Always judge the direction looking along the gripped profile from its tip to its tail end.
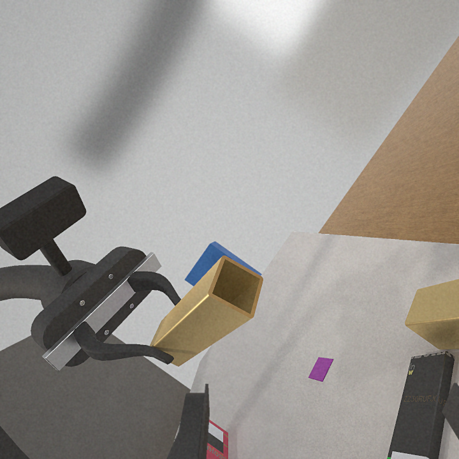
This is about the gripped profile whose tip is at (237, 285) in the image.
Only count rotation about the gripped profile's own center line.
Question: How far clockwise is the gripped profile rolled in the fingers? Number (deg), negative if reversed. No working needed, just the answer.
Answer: -14.6
